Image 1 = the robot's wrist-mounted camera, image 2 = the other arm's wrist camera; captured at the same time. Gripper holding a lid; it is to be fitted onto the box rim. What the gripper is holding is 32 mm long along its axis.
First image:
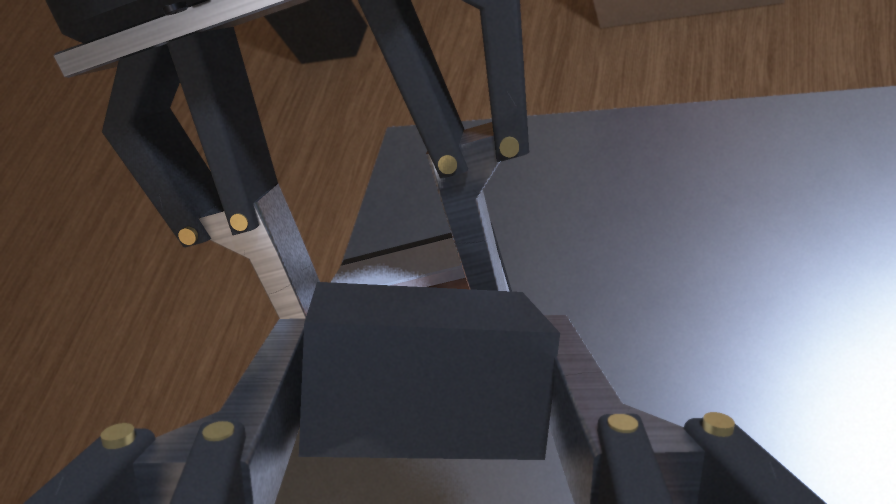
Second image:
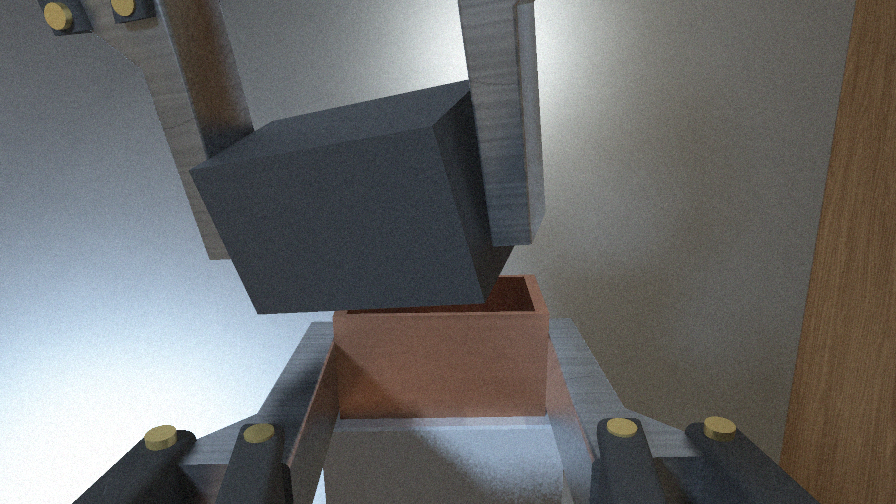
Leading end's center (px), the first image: x=417, y=340
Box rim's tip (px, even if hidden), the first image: x=403, y=370
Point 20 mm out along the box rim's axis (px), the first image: x=389, y=415
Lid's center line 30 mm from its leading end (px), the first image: x=429, y=390
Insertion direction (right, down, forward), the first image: [0.10, -0.38, 0.92]
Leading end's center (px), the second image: x=391, y=272
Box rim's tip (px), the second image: x=441, y=294
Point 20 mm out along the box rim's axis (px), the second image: x=439, y=208
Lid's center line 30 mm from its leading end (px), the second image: x=340, y=131
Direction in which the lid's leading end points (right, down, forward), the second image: [0.27, 0.87, 0.42]
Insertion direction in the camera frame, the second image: [0.01, 0.95, 0.32]
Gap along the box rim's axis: 10.2 mm
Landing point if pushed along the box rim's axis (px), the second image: x=393, y=318
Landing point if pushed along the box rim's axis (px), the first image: x=423, y=320
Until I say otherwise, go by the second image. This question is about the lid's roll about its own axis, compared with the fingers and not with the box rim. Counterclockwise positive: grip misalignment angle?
-5°
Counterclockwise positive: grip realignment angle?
+5°
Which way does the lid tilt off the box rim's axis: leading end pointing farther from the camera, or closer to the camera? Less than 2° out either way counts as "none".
Farther
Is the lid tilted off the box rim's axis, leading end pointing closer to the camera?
No
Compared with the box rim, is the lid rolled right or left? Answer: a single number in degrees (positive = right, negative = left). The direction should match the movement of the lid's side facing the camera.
-22
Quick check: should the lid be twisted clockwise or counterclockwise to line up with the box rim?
counterclockwise
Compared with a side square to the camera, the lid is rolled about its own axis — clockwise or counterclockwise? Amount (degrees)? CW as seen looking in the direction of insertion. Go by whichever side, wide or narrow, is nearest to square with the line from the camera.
Clockwise, 34°
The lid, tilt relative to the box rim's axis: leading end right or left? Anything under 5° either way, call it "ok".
Right
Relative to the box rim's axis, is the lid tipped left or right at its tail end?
Left
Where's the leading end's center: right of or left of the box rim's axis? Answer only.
Left
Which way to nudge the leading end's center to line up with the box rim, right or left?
Right
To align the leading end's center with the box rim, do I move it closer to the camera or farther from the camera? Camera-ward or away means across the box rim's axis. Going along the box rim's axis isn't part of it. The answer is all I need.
Farther
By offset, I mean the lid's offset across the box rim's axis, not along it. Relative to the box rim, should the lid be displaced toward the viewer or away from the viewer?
Away from the viewer
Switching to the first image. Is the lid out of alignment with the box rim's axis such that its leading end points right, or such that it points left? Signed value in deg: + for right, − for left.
-9
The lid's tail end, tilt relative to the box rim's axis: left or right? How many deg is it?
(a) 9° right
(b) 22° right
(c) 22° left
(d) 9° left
a
